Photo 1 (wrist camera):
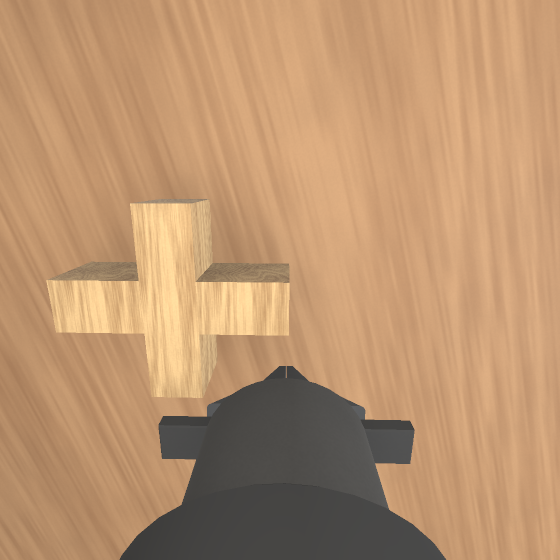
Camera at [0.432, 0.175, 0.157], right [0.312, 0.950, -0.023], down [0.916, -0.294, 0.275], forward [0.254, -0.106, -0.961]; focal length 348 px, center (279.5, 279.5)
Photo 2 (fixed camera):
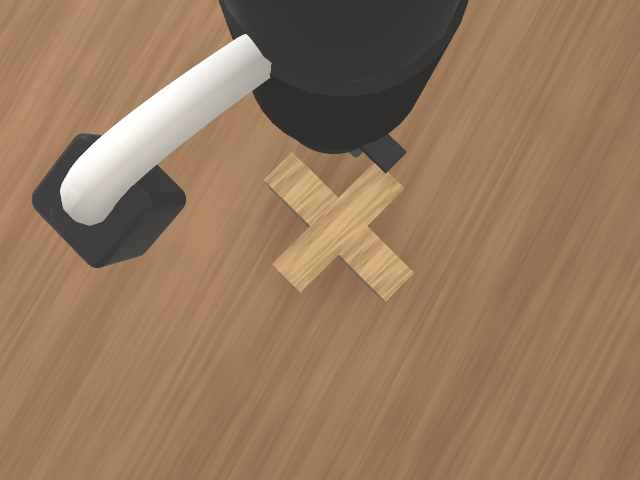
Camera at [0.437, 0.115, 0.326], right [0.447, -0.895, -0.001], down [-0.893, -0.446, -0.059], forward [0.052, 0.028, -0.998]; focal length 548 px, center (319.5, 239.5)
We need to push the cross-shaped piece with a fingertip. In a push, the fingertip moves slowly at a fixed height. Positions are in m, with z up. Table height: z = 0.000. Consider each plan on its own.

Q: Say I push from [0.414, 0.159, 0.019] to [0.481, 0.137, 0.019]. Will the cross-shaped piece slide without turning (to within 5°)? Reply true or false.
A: false

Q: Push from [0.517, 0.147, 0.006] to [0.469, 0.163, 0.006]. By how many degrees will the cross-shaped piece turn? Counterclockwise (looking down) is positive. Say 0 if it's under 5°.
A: 29
